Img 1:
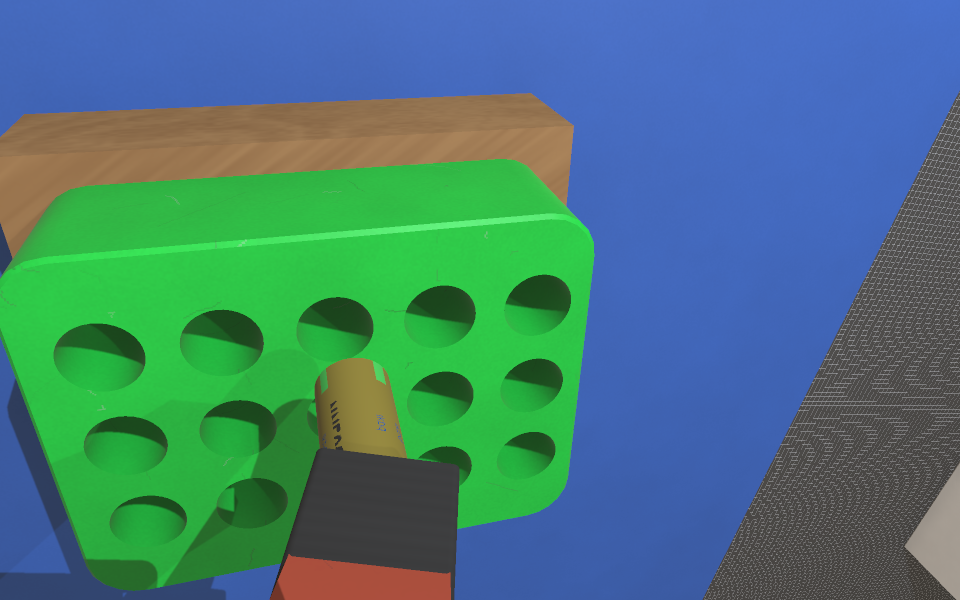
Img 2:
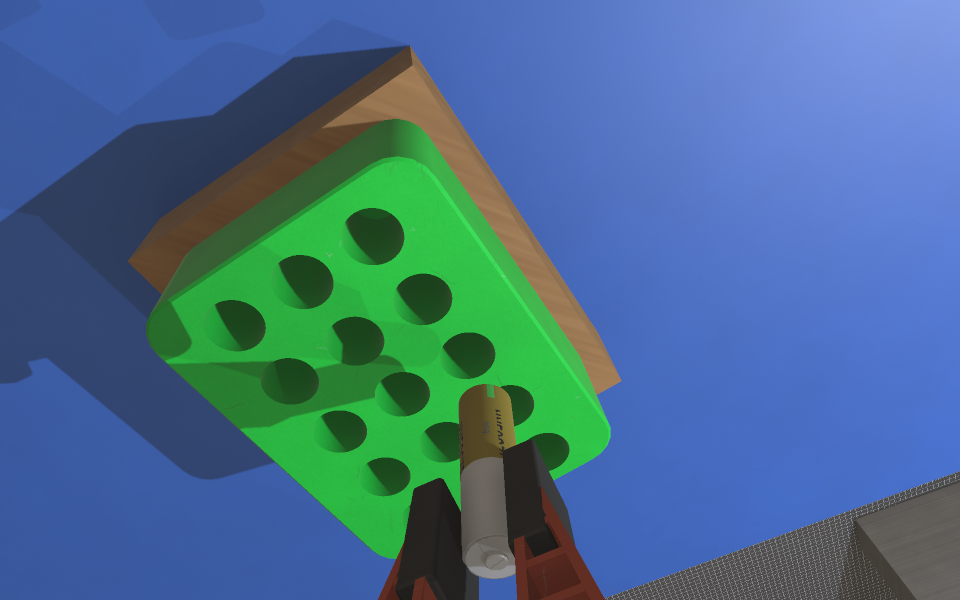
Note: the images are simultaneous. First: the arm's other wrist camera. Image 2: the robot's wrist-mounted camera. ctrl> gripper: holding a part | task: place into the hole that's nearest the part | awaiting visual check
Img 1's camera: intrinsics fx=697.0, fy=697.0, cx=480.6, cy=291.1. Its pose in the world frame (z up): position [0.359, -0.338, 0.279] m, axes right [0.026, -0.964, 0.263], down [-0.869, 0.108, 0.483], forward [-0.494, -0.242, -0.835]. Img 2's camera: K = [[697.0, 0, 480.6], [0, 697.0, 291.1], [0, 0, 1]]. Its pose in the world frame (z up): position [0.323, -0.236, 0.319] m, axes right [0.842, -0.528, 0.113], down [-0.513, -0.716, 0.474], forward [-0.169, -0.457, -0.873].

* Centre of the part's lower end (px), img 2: (484, 403)
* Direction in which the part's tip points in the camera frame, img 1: [-0.25, -0.55, 0.80]
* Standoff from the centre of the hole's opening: 23.6 mm
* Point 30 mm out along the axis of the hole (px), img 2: (478, 419)
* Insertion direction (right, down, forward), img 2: [-0.11, -0.47, 0.87]
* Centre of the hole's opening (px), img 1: (335, 330)
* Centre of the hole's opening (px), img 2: (467, 356)
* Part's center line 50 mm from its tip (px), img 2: (496, 558)
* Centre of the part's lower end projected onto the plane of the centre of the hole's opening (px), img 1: (340, 321)
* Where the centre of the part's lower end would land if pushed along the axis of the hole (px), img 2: (475, 355)
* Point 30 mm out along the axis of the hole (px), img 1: (349, 415)
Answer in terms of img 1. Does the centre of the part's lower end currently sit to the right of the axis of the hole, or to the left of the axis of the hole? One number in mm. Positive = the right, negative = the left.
+1.4
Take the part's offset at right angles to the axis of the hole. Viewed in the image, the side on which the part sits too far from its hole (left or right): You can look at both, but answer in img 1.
Right
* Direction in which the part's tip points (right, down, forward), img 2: [-0.04, -0.51, 0.86]
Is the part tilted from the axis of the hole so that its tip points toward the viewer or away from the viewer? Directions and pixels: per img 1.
Toward
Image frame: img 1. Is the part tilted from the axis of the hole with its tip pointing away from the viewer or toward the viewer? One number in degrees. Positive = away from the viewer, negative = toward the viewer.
-4.5
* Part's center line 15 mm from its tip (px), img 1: (361, 441)
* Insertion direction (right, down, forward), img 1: [-0.26, -0.48, 0.84]
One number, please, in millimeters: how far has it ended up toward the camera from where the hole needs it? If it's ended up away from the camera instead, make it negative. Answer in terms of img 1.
+1.9 mm
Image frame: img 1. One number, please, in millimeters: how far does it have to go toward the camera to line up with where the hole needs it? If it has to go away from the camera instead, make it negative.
-1.9 mm
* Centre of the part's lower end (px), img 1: (352, 385)
